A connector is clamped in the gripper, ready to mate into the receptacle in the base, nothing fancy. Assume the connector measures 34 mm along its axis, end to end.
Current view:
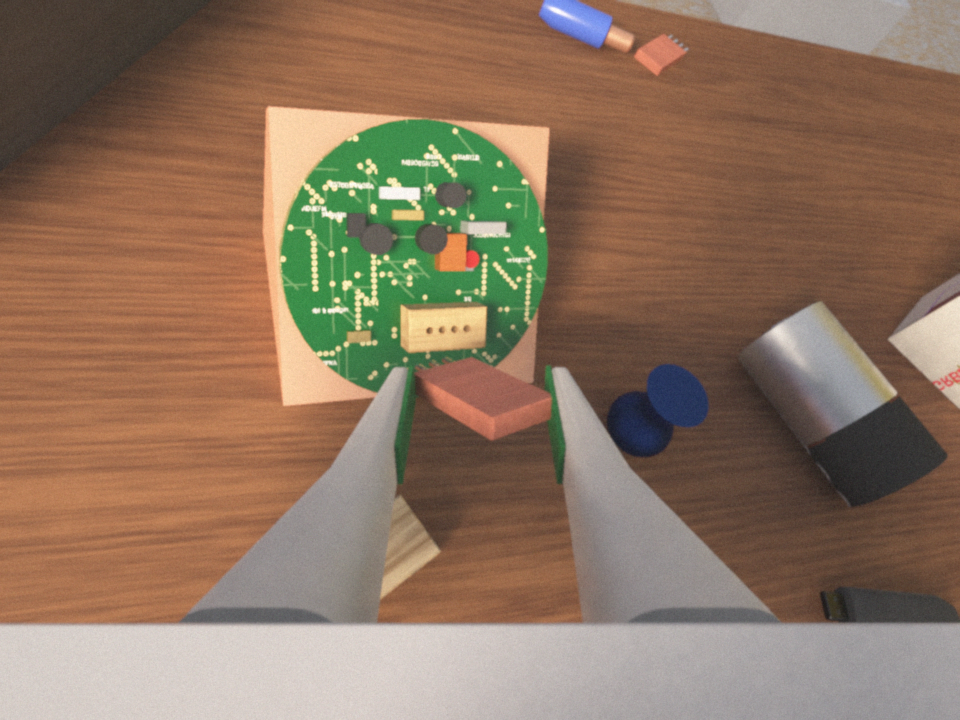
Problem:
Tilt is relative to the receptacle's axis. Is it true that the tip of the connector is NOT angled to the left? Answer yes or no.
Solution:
no
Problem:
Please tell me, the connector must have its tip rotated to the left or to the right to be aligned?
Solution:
To the right.
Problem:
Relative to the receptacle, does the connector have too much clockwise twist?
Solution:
No.
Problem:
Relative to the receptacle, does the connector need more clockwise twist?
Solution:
Yes.
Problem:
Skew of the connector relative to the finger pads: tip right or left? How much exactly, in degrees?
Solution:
37 deg left
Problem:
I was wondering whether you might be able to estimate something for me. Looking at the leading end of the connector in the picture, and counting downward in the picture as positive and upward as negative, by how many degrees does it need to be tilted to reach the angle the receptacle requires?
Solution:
+3°
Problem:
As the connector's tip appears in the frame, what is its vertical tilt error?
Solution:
Tip tilted up
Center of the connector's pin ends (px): [424, 365]
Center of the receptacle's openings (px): [448, 329]
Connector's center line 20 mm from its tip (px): [479, 393]
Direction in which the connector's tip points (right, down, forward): [-0.60, -0.28, 0.75]
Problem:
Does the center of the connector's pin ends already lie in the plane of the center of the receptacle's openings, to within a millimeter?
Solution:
No
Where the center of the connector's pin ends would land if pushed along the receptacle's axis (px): [392, 335]
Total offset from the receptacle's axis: 16 mm
